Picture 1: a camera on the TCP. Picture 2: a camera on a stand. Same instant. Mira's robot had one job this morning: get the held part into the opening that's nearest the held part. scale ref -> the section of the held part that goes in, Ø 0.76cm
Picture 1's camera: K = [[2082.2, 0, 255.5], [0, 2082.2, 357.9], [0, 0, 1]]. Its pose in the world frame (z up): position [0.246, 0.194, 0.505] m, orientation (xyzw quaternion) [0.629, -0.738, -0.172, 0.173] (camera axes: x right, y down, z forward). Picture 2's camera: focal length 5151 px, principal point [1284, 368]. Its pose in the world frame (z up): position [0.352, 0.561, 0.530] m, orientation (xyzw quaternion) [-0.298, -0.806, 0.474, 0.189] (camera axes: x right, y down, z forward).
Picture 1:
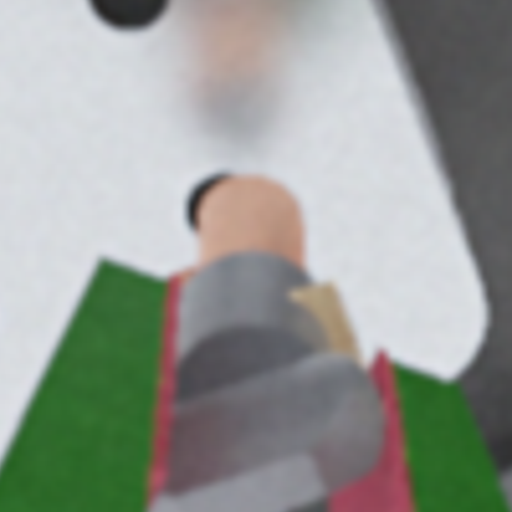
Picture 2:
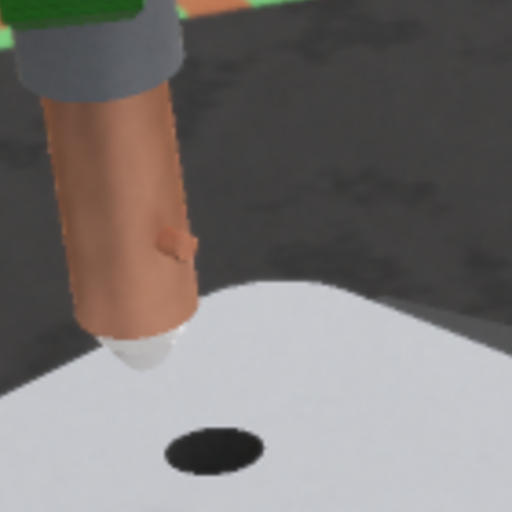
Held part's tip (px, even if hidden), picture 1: [252, 204]
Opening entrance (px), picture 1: [224, 209]
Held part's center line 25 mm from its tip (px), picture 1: [251, 301]
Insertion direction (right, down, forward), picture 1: [-0.04, -0.47, 0.88]
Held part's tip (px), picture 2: [145, 360]
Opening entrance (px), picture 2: [214, 451]
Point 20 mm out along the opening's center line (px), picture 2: [196, 250]
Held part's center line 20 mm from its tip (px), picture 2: [115, 163]
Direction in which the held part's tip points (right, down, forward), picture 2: [0.01, 0.84, 0.54]
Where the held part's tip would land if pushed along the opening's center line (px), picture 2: [154, 451]
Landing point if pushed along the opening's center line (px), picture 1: [249, 169]

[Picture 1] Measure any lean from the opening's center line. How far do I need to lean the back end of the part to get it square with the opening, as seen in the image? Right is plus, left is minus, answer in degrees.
2°

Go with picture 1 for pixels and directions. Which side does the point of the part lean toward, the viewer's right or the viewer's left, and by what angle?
The viewer's right, 2°

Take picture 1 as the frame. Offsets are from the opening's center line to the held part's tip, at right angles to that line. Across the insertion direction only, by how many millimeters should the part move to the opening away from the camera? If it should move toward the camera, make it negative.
+4.4 mm

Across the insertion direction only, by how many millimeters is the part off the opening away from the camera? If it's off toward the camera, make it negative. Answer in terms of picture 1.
-4.4 mm

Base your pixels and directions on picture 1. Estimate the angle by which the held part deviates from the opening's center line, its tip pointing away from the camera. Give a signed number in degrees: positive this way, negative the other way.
4

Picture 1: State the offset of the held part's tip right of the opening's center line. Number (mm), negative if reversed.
2.9

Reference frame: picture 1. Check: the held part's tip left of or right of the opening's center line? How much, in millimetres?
2.9 mm right
